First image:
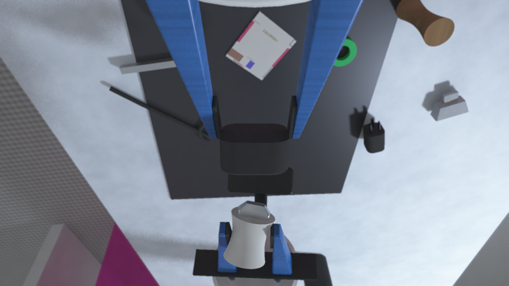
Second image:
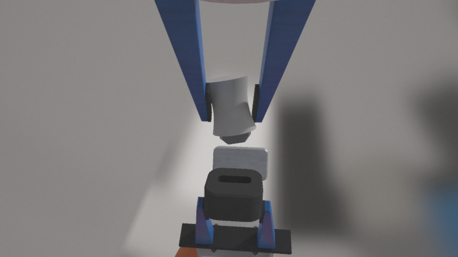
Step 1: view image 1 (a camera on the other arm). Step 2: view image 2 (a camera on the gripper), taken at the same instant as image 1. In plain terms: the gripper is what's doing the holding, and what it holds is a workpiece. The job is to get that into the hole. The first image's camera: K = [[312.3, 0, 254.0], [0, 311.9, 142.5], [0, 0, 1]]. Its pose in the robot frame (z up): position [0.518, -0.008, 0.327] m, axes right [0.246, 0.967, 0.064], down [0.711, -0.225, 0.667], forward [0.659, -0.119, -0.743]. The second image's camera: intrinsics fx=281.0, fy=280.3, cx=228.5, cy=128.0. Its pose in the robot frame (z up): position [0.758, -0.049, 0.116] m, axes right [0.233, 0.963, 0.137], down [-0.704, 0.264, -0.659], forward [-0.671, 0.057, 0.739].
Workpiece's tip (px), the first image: x=255, y=203
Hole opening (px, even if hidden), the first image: x=254, y=163
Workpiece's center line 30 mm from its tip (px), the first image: x=245, y=249
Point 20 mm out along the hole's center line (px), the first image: x=254, y=198
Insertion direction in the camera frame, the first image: [0.00, -0.95, -0.32]
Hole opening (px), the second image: x=234, y=179
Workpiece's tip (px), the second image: x=236, y=142
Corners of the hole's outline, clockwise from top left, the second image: x=218, y=175, x=251, y=176, x=251, y=183, x=216, y=181
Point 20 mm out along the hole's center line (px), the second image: x=235, y=147
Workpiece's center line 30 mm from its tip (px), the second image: x=227, y=89
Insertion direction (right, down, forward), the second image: [-0.02, 0.95, 0.32]
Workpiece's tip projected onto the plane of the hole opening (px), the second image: x=235, y=179
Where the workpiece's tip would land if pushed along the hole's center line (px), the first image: x=255, y=162

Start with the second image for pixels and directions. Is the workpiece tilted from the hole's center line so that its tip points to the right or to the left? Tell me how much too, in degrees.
Right, 10.4 deg

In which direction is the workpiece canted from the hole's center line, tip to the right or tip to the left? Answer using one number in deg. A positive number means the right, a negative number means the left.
10.4
